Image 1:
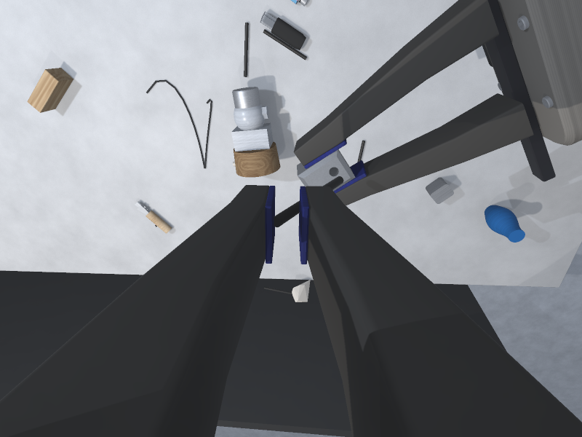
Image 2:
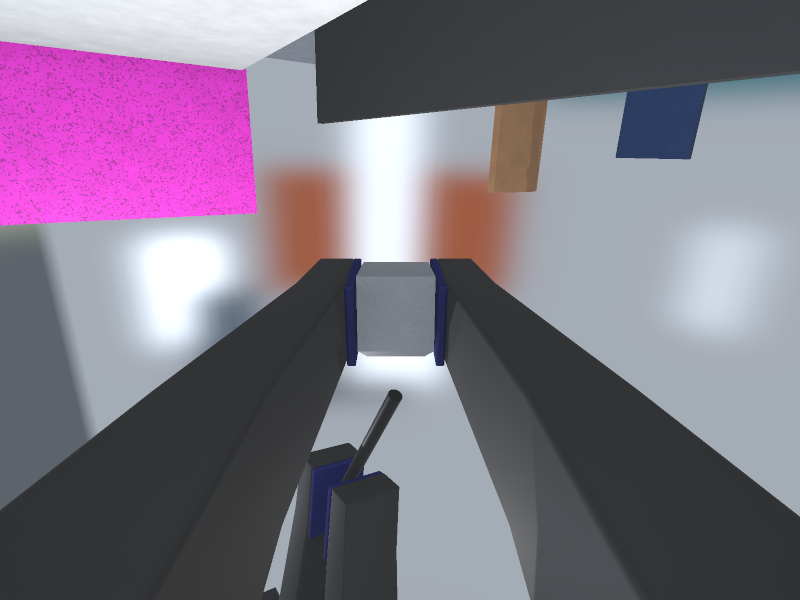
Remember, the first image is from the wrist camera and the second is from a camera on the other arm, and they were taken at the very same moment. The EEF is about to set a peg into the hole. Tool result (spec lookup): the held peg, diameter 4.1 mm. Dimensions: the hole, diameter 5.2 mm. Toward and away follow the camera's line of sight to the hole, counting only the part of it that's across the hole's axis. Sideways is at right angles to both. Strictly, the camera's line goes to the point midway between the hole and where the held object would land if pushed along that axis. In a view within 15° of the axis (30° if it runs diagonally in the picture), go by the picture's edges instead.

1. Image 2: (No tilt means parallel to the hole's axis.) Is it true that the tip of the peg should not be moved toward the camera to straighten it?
Yes
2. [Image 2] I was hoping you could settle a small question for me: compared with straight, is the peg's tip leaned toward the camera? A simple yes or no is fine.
Yes
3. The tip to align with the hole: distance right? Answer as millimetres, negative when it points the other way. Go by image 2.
-0.7
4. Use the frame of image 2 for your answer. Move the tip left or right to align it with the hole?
Left
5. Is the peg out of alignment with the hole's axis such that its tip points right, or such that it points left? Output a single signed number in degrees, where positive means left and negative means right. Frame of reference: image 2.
-19
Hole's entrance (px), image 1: (333, 171)
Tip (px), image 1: (339, 180)
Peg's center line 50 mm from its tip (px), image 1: (285, 216)
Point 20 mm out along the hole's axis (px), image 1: (339, 185)
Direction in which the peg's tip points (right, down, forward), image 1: [0.53, -0.36, 0.77]
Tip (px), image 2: (395, 395)
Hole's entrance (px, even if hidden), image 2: (392, 349)
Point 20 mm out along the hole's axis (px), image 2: (392, 418)
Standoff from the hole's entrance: 12.6 mm
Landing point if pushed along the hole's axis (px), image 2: (395, 350)
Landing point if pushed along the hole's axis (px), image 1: (336, 171)
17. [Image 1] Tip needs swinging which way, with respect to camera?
Toward the camera.
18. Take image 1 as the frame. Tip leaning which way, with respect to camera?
Away from the camera.
